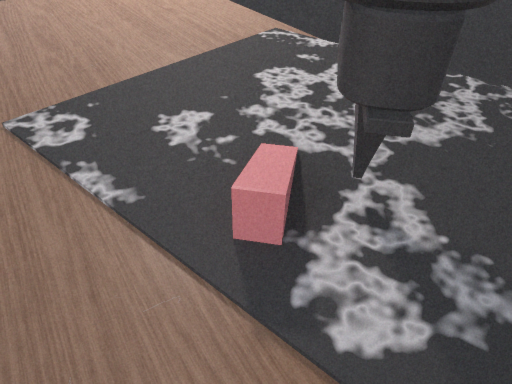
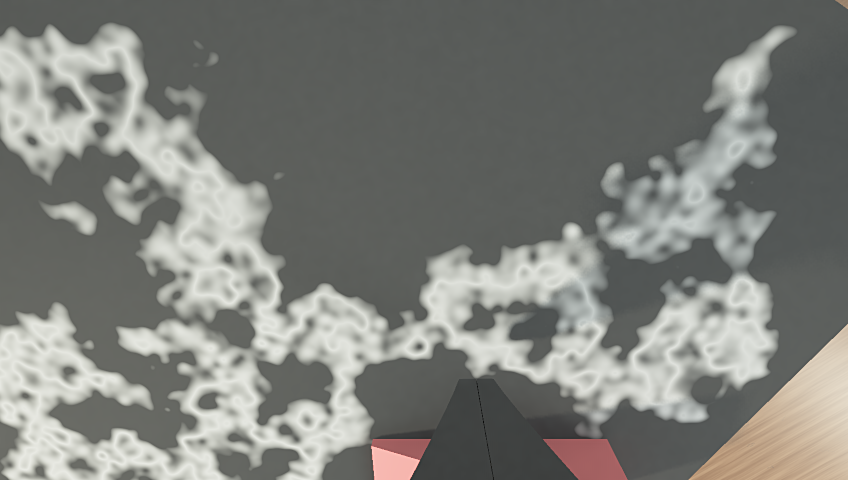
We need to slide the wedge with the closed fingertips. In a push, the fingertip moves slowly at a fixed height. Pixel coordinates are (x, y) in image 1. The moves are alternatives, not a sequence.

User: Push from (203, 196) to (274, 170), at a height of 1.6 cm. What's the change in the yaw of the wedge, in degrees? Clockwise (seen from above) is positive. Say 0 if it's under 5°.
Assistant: 0

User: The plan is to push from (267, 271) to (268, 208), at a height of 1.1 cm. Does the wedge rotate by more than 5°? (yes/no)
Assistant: no

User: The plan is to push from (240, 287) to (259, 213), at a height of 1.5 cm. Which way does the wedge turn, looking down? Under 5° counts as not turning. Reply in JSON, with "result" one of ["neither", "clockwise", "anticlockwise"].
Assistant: {"result": "neither"}

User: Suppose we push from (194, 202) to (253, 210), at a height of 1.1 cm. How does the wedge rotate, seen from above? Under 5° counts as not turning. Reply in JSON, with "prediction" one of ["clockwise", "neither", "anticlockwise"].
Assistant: {"prediction": "anticlockwise"}

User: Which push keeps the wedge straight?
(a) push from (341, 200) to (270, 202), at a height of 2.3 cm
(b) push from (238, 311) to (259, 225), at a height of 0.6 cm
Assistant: (b)

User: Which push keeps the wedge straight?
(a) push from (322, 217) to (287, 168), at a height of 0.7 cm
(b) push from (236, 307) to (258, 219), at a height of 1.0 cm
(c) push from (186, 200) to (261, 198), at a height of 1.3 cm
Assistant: (b)
